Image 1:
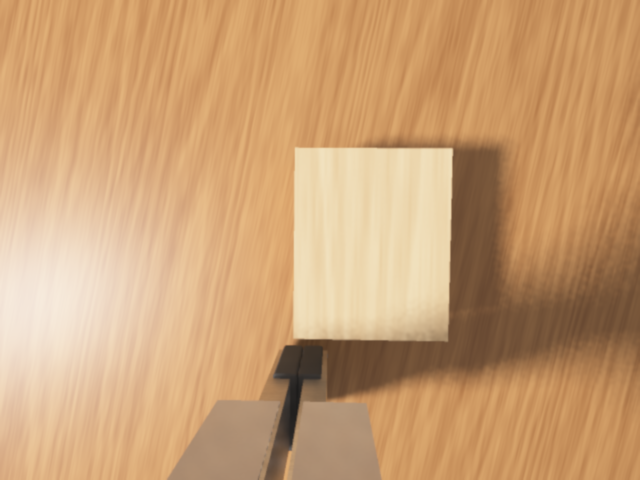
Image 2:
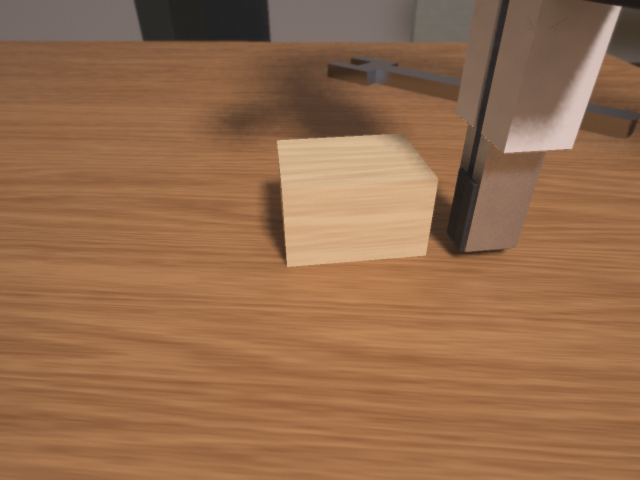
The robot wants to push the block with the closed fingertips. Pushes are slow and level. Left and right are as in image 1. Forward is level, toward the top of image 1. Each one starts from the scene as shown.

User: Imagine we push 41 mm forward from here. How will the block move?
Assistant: It slides, and turns clockwise by about 25° (seen from above).

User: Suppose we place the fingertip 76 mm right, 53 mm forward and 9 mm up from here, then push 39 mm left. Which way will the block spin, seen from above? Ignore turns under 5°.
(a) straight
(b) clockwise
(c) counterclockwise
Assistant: a

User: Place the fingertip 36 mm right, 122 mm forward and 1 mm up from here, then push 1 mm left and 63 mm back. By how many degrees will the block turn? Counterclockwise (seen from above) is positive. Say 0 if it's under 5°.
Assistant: -14

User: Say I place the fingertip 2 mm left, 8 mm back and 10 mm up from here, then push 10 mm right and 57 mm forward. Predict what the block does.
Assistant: It slides, and turns clockwise by about 25° (seen from above).

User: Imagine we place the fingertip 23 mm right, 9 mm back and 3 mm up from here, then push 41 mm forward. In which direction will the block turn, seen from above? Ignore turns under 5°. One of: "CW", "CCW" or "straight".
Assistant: straight

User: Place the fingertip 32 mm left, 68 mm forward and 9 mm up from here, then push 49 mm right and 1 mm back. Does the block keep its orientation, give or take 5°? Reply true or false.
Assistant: false

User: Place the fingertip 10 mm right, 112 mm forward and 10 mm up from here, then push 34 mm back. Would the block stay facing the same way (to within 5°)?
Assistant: No

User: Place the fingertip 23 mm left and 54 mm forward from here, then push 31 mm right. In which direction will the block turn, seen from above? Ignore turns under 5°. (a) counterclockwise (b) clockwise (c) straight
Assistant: c

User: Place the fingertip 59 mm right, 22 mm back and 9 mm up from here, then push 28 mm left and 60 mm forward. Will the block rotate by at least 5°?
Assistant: No

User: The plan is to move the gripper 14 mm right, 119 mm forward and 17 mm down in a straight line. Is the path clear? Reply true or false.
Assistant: false

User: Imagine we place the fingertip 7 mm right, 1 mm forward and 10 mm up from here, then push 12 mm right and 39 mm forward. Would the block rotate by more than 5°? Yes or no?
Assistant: No

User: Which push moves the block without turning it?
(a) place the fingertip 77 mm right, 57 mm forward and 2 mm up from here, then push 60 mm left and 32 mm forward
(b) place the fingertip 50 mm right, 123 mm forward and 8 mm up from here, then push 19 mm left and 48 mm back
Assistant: (b)

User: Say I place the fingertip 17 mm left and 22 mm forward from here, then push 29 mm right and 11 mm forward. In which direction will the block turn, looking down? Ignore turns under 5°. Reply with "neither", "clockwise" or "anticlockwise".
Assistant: anticlockwise

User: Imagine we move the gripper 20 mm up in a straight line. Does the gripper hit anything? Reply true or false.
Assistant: false
